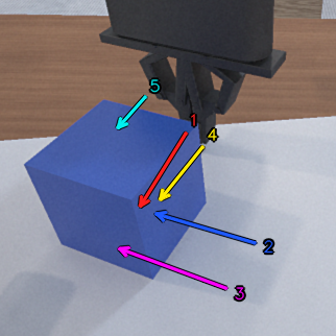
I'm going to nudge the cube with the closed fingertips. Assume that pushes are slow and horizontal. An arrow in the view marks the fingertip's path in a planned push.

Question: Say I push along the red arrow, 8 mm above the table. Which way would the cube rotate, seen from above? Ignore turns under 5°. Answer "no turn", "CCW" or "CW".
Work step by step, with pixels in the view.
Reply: The push goes from (185, 133) to (140, 205).
In the view, it goes mostly down.
The center of mass is at (127, 186). Projected to the push's height, it's at (135, 213).
The push's line passes through the center of mass.
Pushing down, through the center of mass, slides it with almost no turn.
Answer: no turn
